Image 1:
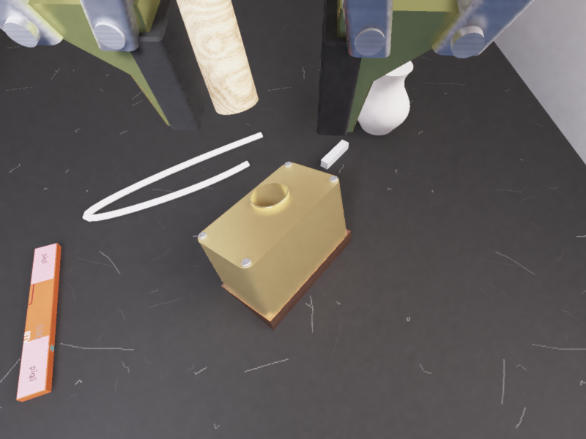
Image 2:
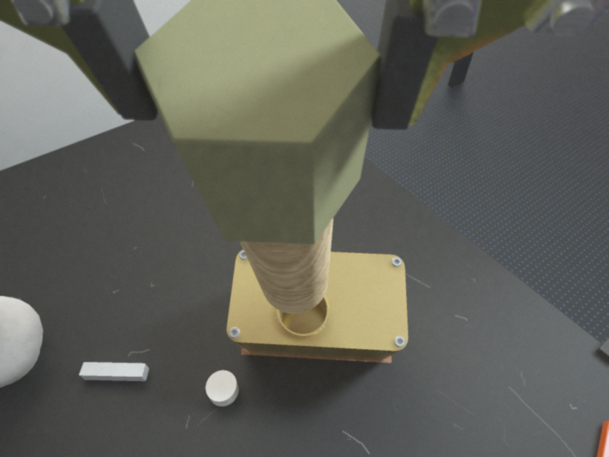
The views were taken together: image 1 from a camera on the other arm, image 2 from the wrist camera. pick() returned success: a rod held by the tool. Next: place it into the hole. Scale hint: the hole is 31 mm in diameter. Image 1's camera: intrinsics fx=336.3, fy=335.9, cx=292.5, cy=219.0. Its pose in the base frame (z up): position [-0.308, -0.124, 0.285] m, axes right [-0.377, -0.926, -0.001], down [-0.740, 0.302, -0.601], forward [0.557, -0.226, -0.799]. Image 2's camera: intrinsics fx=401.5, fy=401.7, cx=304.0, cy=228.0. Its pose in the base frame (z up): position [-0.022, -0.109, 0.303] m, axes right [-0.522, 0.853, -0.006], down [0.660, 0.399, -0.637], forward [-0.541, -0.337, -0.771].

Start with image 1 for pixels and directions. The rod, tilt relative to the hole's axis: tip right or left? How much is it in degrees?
1 degree left

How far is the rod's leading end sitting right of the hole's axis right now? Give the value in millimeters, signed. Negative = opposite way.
-1

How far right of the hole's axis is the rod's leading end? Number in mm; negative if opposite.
-1

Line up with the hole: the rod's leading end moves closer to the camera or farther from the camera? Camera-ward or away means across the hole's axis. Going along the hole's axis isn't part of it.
closer

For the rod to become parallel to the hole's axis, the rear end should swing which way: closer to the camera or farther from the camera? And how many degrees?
0 degrees
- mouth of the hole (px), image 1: [268, 194]
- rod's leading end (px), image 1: [236, 103]
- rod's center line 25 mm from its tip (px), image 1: [224, 67]
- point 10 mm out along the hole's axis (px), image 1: [265, 185]
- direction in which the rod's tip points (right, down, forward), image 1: [0.20, 0.72, 0.67]
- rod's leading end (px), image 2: [294, 280]
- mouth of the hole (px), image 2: [303, 309]
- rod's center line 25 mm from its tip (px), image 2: [291, 262]
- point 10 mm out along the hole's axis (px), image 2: [302, 305]
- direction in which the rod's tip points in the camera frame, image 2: [0.03, 0.41, 0.91]
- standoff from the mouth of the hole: 79 mm
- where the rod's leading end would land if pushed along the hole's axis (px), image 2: [300, 316]
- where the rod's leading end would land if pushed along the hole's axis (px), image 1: [266, 191]
